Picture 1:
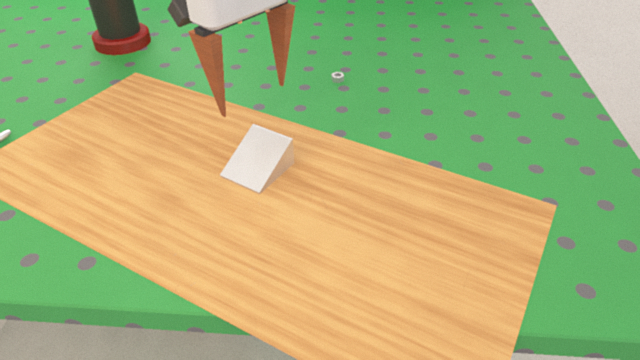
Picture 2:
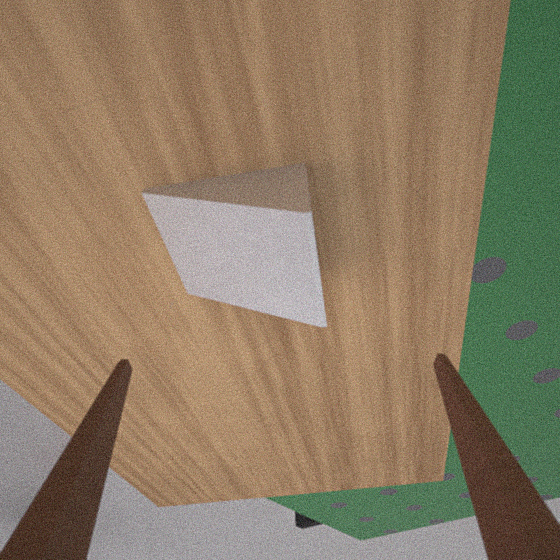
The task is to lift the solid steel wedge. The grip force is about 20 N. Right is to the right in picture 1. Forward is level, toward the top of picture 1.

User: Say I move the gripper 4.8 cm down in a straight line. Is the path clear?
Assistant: Yes
